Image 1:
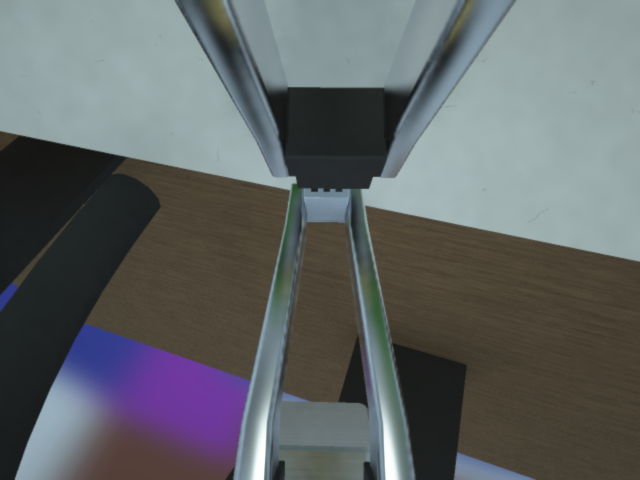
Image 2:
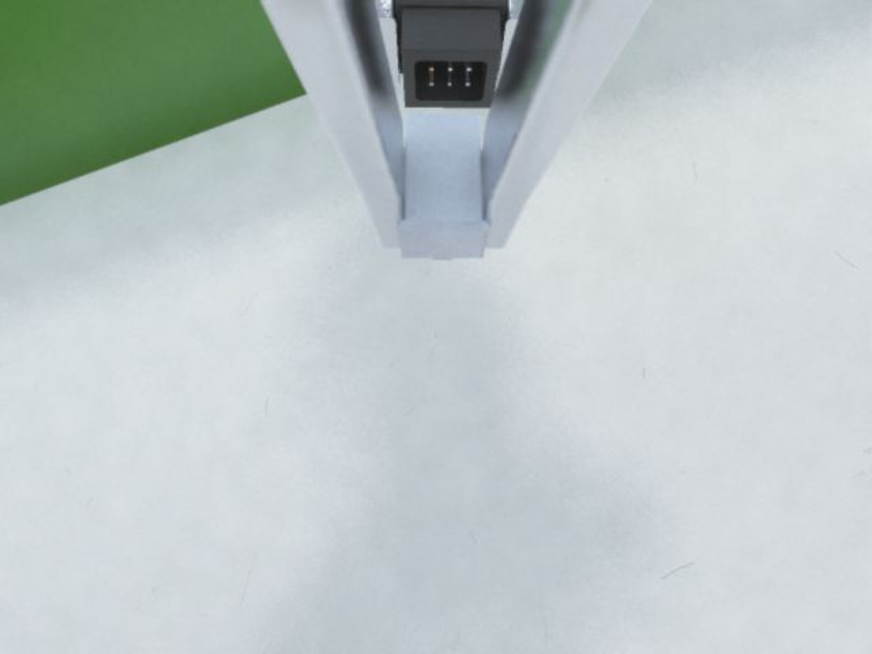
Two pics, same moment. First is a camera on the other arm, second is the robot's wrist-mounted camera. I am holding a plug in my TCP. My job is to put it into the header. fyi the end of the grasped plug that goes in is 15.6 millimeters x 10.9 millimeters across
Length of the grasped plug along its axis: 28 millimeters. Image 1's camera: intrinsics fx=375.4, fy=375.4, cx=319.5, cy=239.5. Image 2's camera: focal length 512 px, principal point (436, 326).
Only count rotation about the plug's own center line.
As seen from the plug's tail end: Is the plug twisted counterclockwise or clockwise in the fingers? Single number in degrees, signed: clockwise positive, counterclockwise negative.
0
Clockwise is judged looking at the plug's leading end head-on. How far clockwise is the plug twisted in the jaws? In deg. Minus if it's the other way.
0
